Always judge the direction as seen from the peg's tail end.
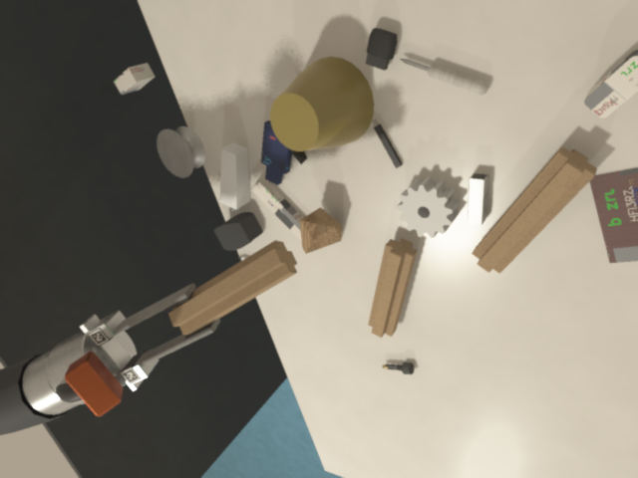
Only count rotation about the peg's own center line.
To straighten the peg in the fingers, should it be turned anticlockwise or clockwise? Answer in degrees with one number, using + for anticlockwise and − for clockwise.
-31
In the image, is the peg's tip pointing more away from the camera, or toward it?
Toward
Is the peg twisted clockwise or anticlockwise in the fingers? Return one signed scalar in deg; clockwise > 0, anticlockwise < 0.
-31
